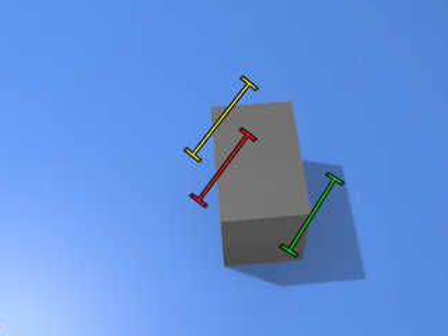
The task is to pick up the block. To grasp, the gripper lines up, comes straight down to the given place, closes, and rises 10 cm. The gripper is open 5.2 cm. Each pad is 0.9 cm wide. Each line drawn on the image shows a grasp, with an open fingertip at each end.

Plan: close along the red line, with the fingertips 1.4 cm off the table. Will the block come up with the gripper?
No
